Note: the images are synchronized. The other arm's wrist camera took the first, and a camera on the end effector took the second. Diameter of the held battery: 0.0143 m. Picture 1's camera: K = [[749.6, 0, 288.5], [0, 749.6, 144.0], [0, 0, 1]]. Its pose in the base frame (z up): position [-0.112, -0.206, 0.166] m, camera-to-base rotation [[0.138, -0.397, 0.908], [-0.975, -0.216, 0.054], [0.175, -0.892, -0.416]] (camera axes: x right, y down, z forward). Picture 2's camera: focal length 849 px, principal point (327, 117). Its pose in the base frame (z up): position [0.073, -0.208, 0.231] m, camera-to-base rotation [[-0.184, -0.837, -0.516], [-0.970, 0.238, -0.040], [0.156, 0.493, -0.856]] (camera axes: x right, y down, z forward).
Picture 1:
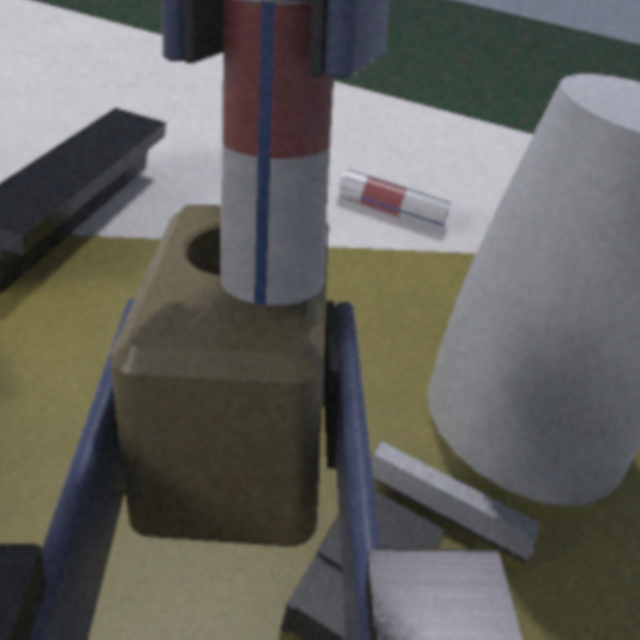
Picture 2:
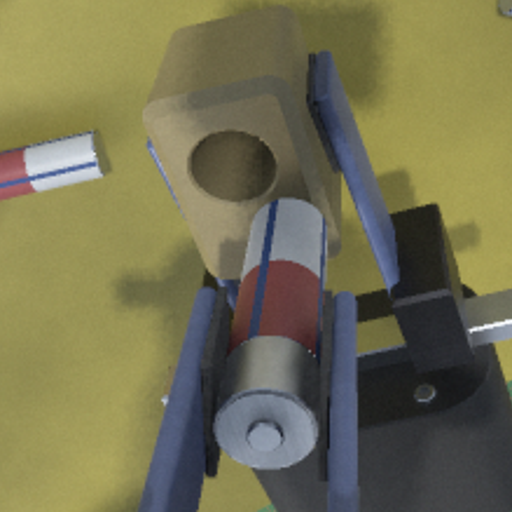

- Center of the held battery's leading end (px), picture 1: (272, 282)
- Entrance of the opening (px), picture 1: (236, 246)
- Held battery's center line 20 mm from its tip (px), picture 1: (276, 144)
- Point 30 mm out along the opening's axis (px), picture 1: (232, 65)
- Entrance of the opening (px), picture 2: (233, 168)
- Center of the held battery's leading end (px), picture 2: (289, 230)
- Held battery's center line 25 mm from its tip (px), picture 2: (279, 314)
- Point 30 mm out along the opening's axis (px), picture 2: (213, 282)
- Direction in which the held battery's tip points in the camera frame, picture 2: [0.02, -0.41, 0.91]
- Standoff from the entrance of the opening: 3.1 mm
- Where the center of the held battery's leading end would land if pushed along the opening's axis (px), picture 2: (290, 220)
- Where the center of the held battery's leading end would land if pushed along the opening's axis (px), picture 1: (272, 300)
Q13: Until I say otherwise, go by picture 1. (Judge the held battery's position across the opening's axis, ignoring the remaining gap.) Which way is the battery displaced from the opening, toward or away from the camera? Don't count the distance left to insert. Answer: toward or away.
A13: toward
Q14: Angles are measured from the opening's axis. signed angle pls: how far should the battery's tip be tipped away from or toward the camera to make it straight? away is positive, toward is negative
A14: +7°
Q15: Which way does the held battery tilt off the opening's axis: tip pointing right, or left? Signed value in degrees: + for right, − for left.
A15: -2
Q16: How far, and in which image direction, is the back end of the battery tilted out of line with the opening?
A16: 2° to the right
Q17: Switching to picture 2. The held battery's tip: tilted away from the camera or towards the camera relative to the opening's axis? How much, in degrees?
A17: 7° away
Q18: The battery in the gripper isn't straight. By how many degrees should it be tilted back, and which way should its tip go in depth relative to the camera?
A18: 7°, tip toward the camera
